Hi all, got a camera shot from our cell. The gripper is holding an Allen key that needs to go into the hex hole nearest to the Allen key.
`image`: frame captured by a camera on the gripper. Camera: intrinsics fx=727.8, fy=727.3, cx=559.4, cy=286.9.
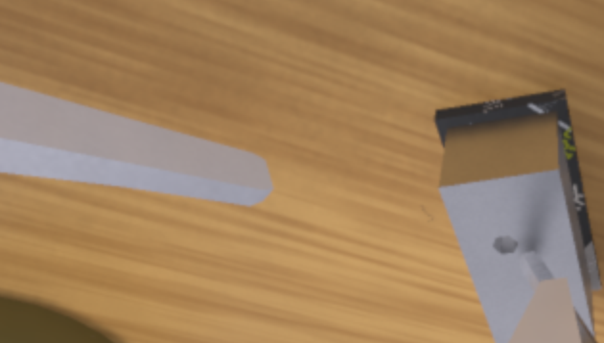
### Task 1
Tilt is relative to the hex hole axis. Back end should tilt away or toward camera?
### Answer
away
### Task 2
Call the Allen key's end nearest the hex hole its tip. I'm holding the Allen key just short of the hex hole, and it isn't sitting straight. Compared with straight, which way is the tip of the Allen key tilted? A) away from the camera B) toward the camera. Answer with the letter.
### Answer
A
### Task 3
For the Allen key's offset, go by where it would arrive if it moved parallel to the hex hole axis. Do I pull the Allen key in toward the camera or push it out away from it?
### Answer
Pull it in toward the camera, 2 mm.
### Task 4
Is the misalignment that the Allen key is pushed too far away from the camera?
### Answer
Yes
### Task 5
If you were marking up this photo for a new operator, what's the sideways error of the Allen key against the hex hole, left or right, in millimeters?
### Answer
Right, 5 mm
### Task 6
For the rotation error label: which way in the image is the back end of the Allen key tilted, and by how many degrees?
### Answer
Right, 12°
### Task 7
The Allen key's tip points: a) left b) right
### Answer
a
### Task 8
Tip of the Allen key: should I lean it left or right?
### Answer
Right.
